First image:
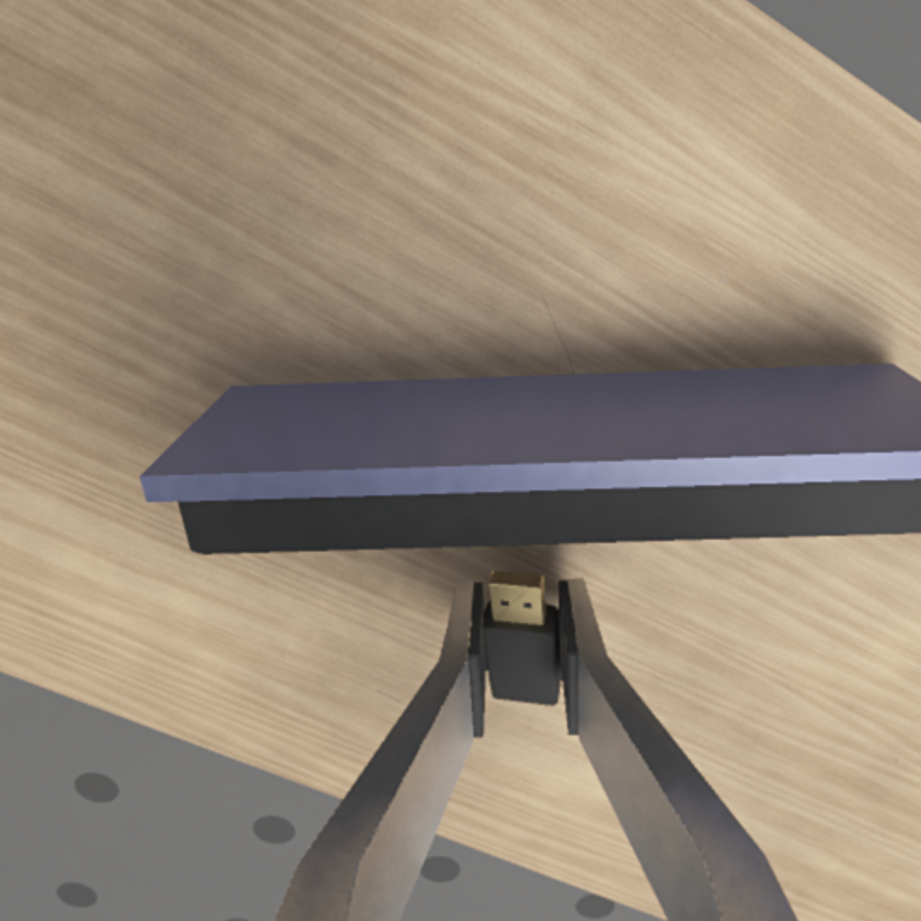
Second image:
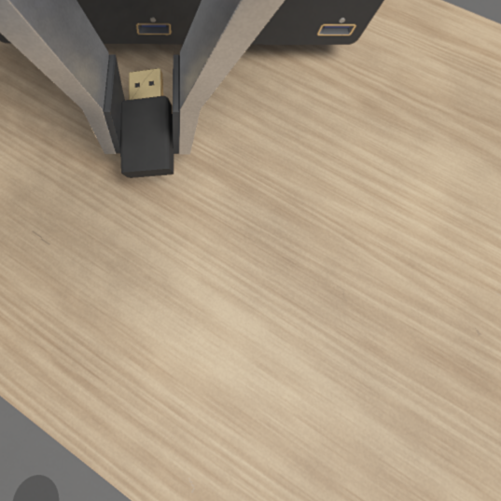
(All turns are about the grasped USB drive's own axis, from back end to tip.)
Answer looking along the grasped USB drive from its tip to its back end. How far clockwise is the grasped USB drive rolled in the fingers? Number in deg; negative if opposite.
11

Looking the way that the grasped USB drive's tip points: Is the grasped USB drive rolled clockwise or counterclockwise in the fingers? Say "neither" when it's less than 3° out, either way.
Counterclockwise

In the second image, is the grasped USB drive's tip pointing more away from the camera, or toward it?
Away

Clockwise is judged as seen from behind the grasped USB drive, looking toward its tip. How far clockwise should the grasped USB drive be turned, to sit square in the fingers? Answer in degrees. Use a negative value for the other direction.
11

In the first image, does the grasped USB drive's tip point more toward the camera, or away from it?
Toward

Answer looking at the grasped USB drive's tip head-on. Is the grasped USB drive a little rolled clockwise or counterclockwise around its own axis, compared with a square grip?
Clockwise
